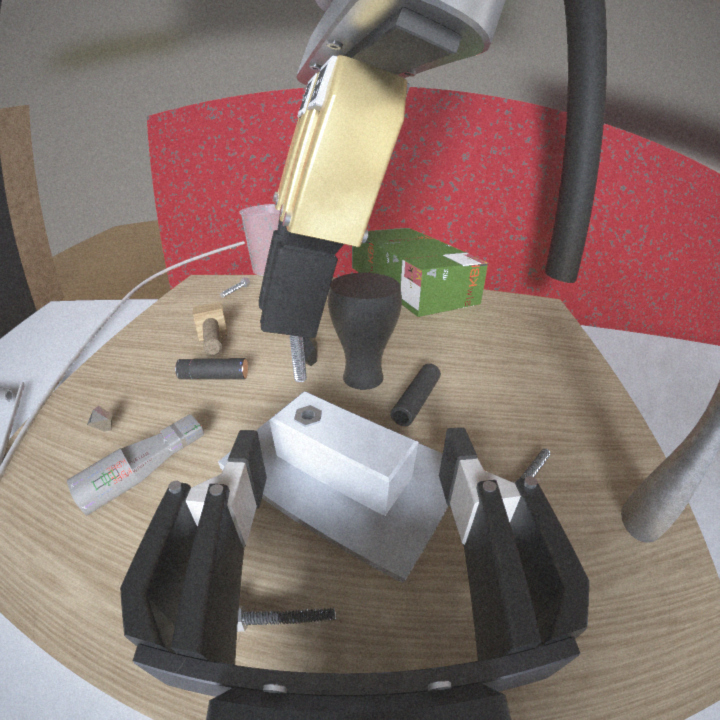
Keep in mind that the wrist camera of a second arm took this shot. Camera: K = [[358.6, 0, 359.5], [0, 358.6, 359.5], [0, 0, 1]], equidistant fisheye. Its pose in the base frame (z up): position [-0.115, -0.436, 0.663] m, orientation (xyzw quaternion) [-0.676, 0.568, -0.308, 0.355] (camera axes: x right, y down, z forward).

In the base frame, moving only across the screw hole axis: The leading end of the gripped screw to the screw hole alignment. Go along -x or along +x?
-x
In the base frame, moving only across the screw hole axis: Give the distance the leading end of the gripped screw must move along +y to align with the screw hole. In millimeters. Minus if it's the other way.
-5.9
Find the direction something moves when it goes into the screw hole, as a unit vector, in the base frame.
[0.00, 0.00, -1.00]
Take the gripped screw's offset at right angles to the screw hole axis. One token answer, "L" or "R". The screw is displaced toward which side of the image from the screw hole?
L
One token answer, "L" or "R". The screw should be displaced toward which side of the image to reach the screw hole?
R
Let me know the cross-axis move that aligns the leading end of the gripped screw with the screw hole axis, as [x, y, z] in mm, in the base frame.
[-11.2, -5.9, 0.0]
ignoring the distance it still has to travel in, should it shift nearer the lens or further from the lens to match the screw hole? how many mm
nearer the lens, 12.6 mm
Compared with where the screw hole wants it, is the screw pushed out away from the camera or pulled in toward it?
Pushed out
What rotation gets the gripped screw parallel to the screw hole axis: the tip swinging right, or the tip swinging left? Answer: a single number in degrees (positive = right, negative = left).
0
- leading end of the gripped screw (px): [300, 378]
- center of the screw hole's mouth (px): [307, 414]
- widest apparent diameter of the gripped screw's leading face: 12 px
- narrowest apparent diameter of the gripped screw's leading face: 7 px
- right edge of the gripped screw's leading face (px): [306, 378]
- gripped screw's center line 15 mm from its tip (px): [297, 350]
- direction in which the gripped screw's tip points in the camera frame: [-0.01, 0.83, 0.55]
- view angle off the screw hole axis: 48°
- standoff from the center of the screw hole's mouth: 11.3 mm
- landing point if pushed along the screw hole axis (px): [302, 397]
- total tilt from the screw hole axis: 1°
